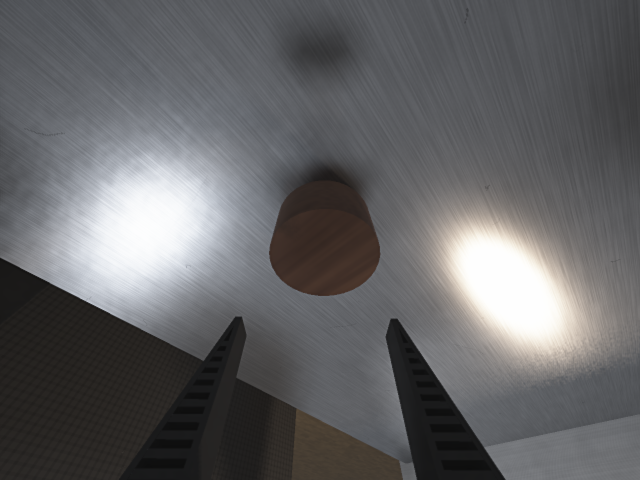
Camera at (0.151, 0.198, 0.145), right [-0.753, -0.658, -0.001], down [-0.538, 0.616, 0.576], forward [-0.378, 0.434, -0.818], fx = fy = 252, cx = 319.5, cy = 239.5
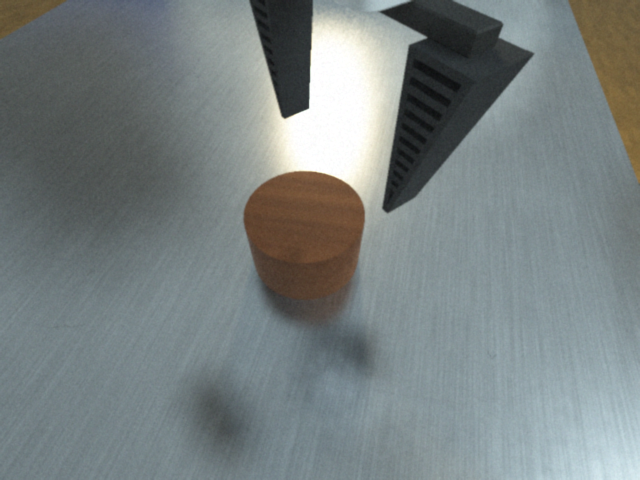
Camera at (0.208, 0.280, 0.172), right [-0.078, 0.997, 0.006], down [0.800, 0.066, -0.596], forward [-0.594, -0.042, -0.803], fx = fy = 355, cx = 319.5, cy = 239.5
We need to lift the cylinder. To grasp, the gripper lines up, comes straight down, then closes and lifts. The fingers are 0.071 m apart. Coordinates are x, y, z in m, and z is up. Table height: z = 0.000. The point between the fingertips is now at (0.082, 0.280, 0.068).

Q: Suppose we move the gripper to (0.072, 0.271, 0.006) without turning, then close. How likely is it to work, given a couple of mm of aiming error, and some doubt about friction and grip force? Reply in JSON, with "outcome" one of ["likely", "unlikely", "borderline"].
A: {"outcome": "unlikely"}

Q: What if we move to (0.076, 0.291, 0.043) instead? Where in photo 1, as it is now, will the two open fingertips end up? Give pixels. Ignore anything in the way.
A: (252, 304) and (370, 305)

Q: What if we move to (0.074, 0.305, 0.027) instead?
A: (248, 296) and (352, 297)
